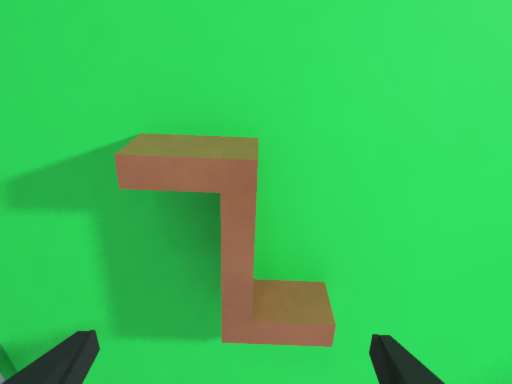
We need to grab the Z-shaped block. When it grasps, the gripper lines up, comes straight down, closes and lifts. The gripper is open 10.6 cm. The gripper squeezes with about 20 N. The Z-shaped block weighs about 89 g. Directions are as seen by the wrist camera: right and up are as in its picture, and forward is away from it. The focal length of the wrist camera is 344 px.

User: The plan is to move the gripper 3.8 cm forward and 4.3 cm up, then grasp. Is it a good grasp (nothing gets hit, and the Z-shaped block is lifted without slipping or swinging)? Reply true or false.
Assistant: true

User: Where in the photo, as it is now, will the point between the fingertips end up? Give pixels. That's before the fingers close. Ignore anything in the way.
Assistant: (238, 222)

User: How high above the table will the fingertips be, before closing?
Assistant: 1.7 cm
